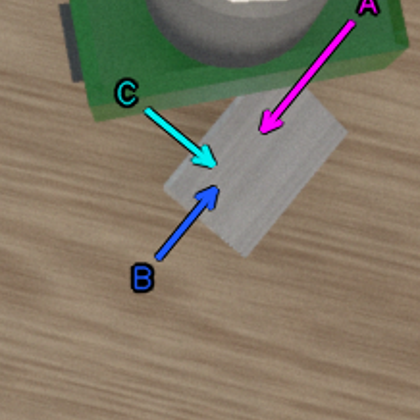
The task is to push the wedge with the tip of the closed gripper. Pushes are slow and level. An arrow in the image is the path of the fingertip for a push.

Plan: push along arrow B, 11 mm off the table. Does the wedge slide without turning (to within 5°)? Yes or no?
Yes
